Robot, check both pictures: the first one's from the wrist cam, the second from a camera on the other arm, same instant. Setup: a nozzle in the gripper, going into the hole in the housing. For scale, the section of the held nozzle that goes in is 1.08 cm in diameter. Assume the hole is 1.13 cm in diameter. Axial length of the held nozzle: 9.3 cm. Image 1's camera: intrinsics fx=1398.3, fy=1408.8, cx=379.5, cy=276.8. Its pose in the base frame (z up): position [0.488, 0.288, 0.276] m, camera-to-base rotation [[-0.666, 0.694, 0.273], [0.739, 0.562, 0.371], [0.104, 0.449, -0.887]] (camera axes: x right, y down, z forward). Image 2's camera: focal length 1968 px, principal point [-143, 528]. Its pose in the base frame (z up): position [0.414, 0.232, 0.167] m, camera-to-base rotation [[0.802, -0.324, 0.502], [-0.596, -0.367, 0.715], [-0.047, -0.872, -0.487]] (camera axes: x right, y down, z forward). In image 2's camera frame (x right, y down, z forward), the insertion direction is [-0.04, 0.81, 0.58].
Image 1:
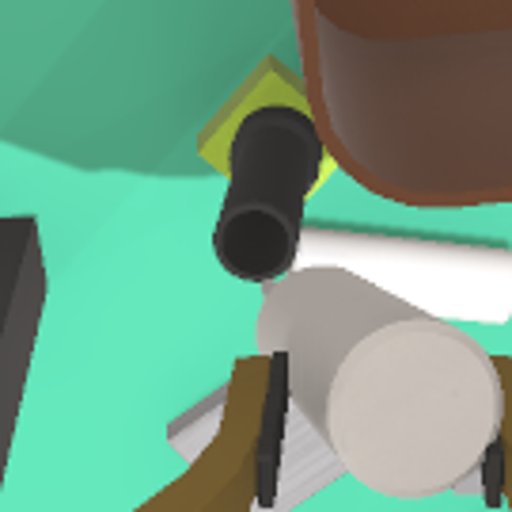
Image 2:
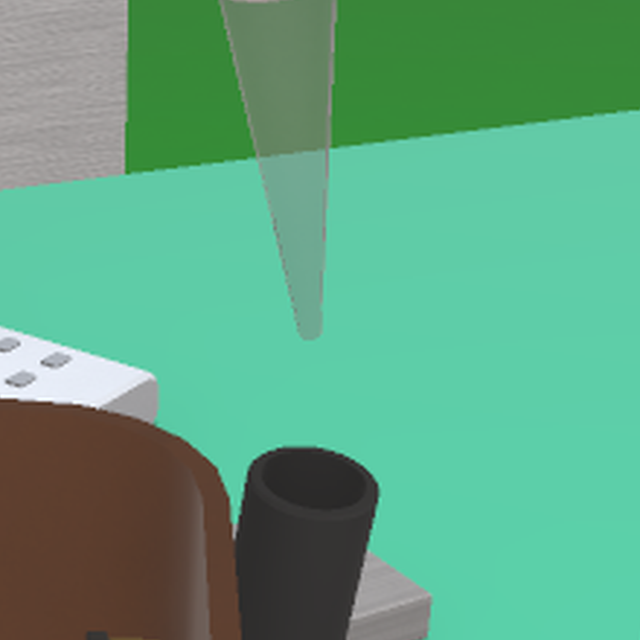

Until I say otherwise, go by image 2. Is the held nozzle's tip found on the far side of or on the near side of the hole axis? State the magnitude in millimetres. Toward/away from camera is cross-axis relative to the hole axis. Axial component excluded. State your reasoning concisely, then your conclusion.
Image 2: tip at [310, 333], hole at [313, 479]
Image 1: tip at [267, 286], hole at [255, 243]
Let g be the gap along the axis, d the offset away from image 2's camera, and s the offset to the right in image 2
s ≈ -3.3 mm
In image 2 it looks 14.7 mm out along the axis: 0.84 g + 0.54 d = 14.7
In image 1 it looks 6.0 mm out along the axis: 0.35 g + 0.92 d + 0.16 s = 6.0
Solving: g = 17.1 mm, d = 0.6 mm
Answer: Far side, 0.6 mm

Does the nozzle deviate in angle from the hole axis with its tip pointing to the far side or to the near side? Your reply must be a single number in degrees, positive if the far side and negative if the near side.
16

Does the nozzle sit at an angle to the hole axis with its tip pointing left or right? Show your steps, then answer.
Tip at [310, 333]
30 mm back along its center line: [287, 95]
If it were straight, that would be at [364, 55]
The difference has a component of 66.0 px left
At about 10.96 px/mm, that's 66.0 / 10.96 = 6.0 mm
Its rear end leans asin(6.0 / 30) = 12° that way, so its tip points right
Answer: Right
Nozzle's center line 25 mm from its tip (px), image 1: [294, 308]
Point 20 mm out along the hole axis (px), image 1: [244, 288]
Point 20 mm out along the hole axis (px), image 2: [347, 316]
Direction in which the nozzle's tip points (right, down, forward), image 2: [0.23, 0.66, 0.72]
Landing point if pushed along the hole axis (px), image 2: [283, 471]
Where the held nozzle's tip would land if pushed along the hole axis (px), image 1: [275, 247]

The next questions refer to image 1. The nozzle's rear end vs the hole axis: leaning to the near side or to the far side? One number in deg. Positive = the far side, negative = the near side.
-17

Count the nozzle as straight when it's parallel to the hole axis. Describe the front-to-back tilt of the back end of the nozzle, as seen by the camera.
Leaning toward the camera
